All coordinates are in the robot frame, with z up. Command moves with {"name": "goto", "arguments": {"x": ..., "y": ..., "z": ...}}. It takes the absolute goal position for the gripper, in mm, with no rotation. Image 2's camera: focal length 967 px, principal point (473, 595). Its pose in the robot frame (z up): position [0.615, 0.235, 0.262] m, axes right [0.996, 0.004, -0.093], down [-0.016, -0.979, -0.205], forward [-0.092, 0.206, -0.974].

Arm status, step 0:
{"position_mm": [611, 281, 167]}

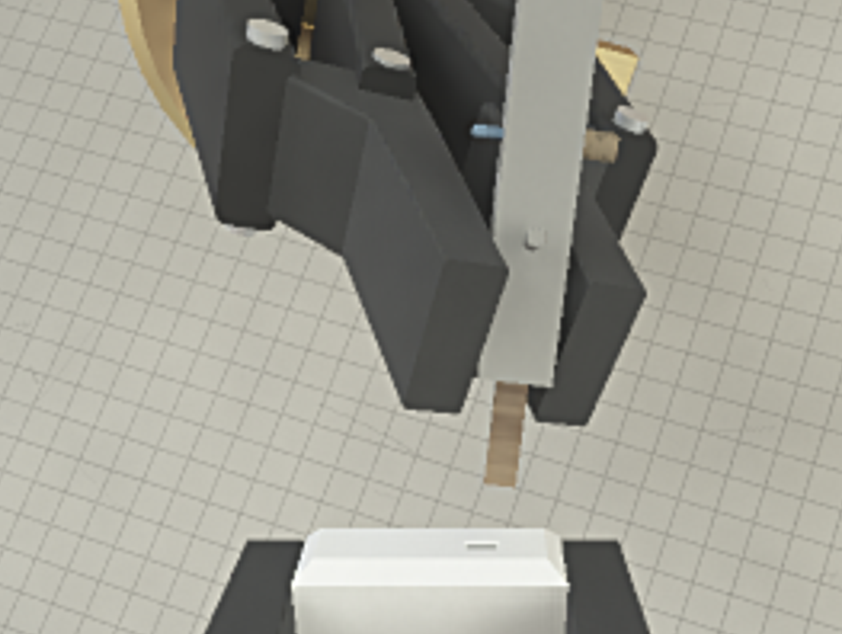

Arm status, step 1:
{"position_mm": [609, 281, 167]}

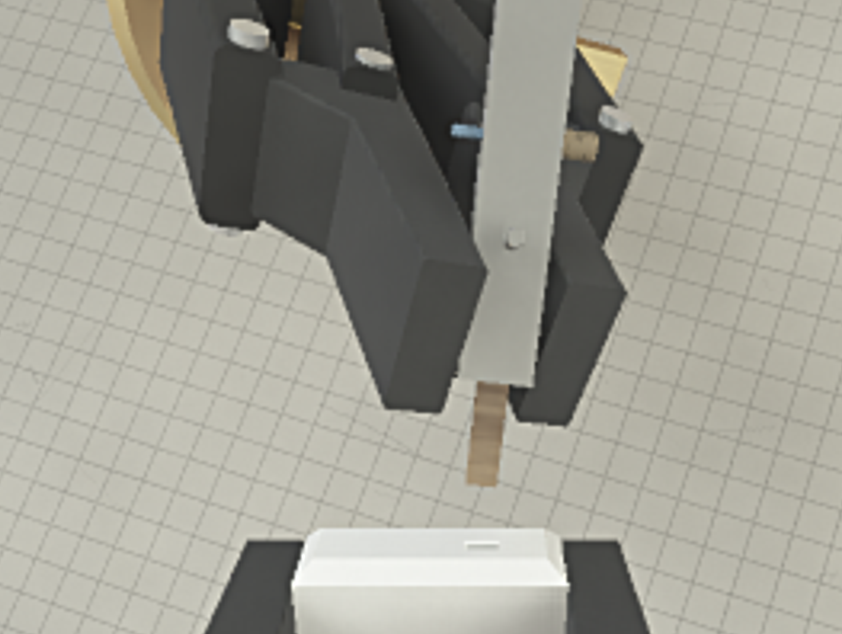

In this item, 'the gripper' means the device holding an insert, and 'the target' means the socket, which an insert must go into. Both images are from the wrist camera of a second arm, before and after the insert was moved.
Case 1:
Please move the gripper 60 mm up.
{"name": "goto", "arguments": {"x": 609, "y": 281, "z": 227}}

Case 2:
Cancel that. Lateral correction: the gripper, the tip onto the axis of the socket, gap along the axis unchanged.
{"name": "goto", "arguments": {"x": 609, "y": 279, "z": 169}}

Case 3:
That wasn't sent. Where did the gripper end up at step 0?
[611, 281, 167]
